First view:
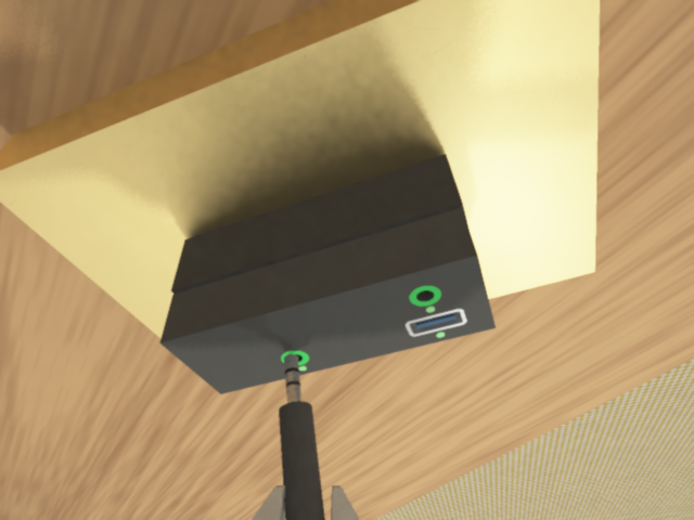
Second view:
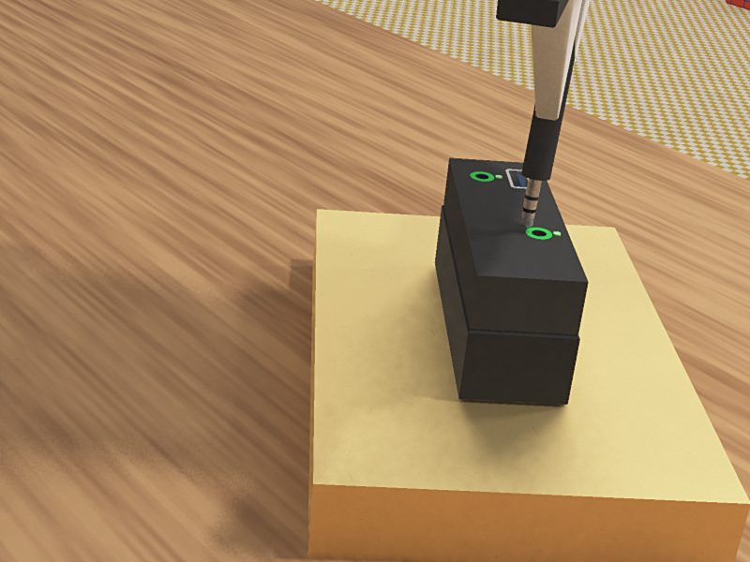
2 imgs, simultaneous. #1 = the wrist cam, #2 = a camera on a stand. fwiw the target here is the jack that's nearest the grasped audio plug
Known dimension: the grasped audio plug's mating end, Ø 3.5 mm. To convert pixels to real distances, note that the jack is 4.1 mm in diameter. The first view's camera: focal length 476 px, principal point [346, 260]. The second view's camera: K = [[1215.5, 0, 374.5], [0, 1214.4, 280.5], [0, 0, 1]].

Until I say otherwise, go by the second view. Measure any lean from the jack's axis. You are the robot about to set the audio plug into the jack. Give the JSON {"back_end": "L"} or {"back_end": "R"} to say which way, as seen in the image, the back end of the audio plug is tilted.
{"back_end": "R"}
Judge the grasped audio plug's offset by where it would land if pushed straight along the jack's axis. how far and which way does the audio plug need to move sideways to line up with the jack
3.7 mm right
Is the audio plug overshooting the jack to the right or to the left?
left
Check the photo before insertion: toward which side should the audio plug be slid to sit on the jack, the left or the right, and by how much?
The right, 3.7 mm
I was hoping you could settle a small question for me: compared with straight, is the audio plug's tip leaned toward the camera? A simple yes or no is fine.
Yes
